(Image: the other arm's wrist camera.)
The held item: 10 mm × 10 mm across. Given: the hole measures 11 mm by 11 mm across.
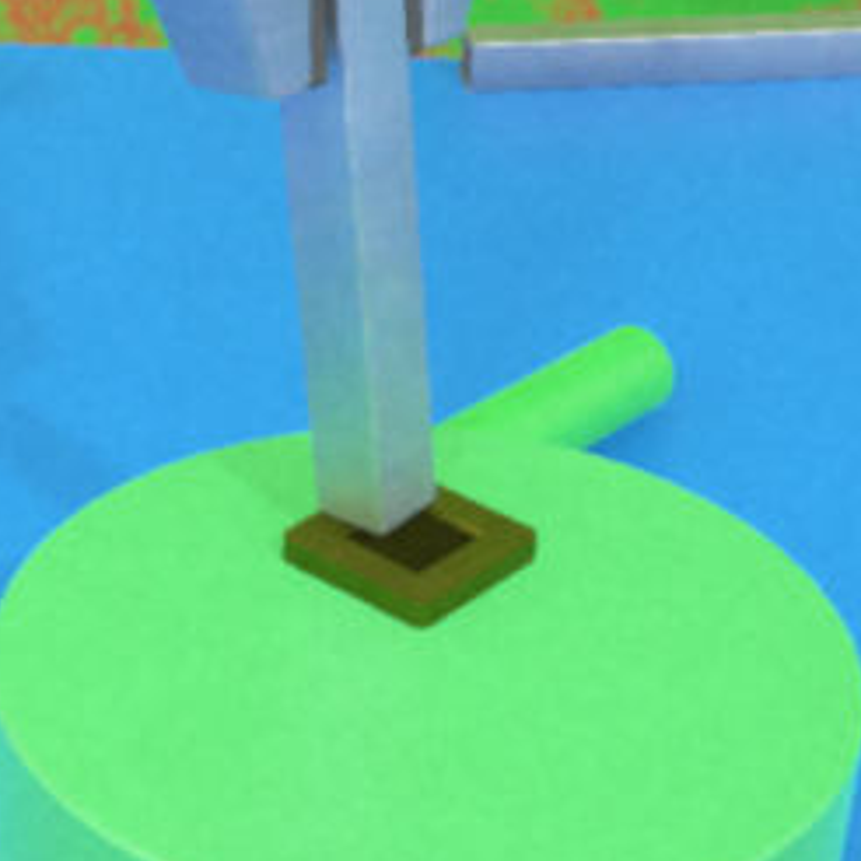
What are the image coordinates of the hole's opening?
(410, 533)
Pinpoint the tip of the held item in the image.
(376, 501)
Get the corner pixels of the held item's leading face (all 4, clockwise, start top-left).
(315, 508), (371, 469), (438, 495), (382, 535)
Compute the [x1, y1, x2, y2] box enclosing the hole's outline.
[341, 497, 479, 571]
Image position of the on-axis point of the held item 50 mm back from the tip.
(344, 92)
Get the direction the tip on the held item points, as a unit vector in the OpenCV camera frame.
[0.10, 0.83, 0.55]
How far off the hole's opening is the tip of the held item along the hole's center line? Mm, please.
1 mm
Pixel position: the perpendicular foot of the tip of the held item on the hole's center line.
(411, 522)
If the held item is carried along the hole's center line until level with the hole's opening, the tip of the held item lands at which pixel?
(376, 512)
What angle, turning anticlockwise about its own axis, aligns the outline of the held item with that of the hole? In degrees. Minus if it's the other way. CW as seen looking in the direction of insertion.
0
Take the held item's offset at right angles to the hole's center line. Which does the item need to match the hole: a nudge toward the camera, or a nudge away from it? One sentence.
It needs a nudge toward the camera.
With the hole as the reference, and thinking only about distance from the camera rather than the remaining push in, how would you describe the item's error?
Further from the camera than the target
